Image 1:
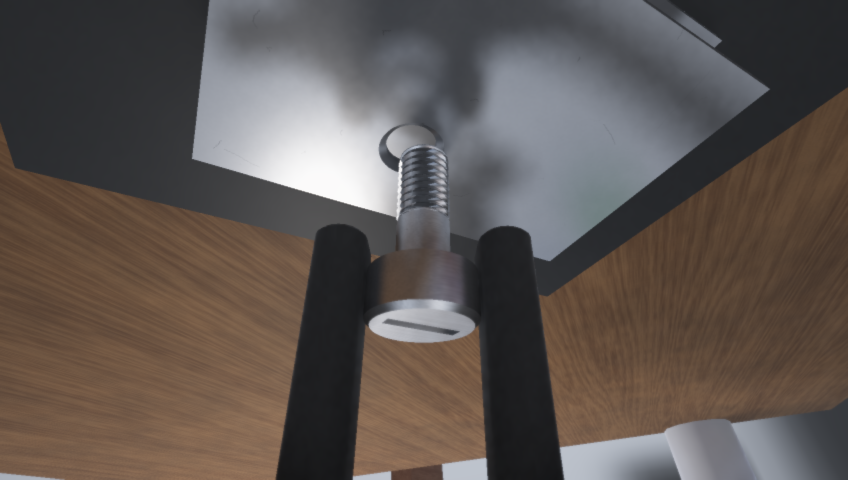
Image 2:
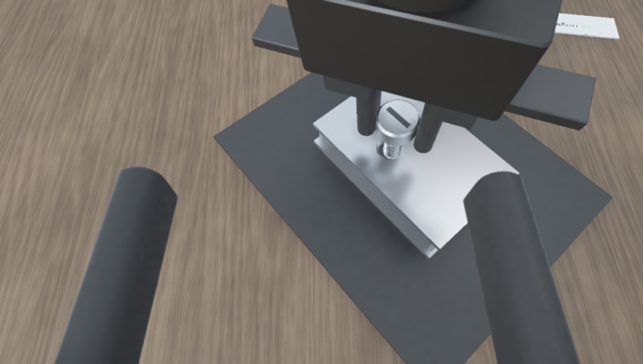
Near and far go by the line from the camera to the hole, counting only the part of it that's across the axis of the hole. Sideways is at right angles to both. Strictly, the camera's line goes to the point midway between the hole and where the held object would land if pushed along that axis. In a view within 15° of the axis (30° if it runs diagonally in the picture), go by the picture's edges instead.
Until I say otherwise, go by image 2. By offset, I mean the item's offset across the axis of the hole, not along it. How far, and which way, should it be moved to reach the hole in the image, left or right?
2.9 mm left
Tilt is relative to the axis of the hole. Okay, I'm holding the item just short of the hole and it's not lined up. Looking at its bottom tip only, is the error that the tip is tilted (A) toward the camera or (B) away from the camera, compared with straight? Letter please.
B
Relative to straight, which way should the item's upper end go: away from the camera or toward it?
Its upper end should go away from the camera.
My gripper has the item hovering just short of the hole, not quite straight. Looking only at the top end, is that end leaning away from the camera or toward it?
Toward the camera.
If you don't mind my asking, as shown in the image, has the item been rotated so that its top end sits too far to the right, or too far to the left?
Its top end sits 4° too far to the left.
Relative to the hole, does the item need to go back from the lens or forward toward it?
Back from the lens, 1.7 mm.
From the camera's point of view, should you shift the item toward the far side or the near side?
The far side
